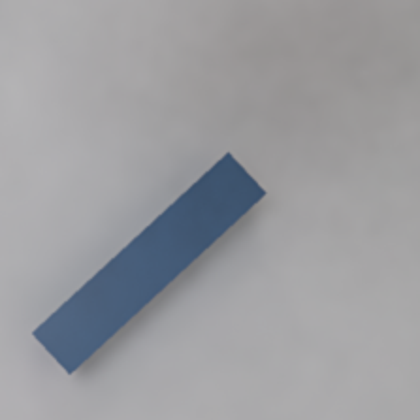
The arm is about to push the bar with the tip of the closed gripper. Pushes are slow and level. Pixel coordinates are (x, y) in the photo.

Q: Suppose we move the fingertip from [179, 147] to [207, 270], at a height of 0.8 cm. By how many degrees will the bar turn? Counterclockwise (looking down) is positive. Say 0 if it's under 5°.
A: -44
